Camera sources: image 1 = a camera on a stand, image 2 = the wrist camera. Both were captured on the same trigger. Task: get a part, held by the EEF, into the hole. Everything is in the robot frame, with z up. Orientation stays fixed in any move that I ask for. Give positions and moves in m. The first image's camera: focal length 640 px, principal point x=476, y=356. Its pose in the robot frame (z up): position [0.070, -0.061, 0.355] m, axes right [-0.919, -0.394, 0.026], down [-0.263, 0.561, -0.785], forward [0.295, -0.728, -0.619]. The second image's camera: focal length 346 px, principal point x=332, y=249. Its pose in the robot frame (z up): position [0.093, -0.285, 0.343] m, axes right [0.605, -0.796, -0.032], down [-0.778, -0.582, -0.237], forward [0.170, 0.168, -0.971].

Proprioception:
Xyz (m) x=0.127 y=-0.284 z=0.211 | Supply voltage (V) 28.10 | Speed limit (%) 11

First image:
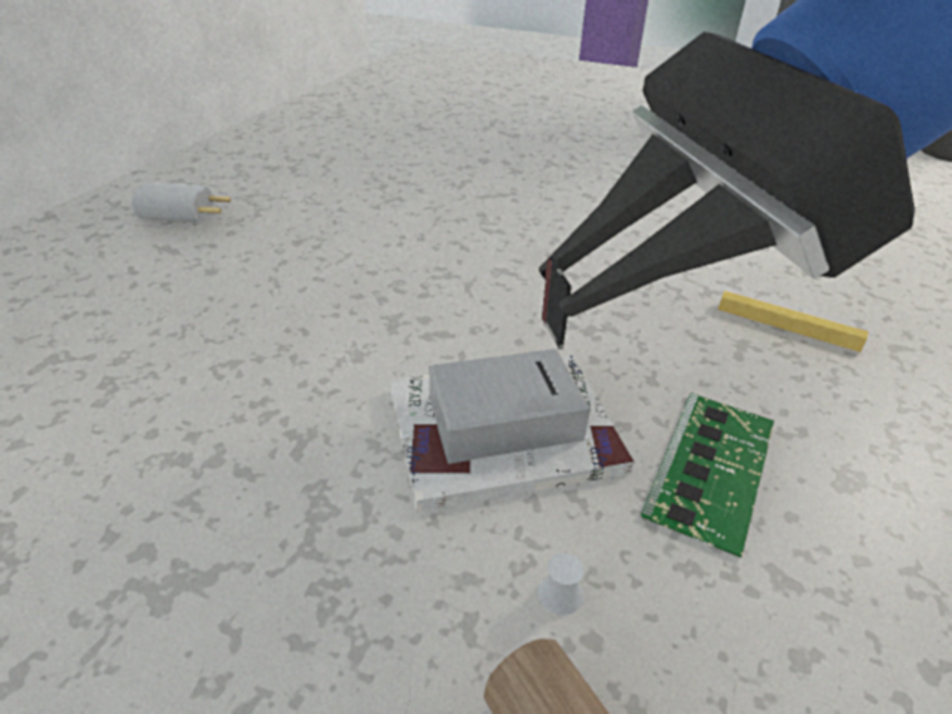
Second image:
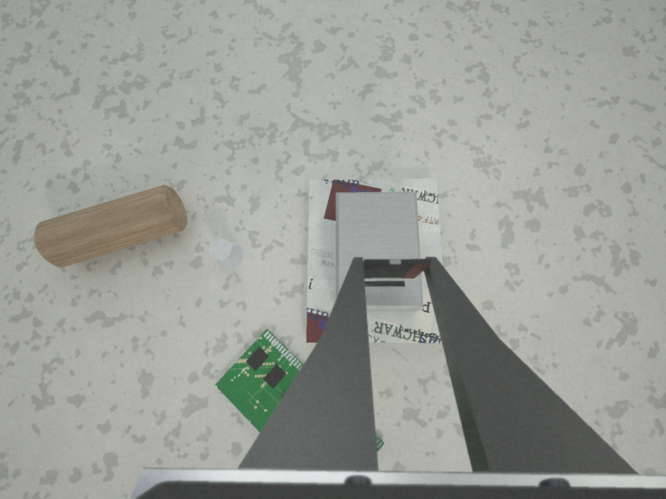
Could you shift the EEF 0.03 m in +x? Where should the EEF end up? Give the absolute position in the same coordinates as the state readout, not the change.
x=0.157 y=-0.284 z=0.211
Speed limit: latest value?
11%
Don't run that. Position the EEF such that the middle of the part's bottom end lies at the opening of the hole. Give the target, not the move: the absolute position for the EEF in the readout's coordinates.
x=0.127 y=-0.284 z=0.186
